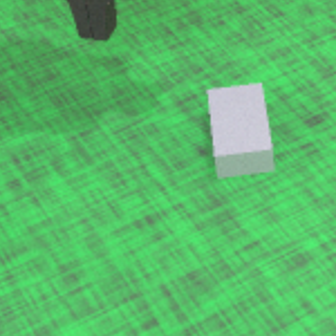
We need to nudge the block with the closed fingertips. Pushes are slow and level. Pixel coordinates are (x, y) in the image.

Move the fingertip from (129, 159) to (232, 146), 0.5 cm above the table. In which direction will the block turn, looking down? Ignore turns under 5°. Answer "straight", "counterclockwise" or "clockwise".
counterclockwise
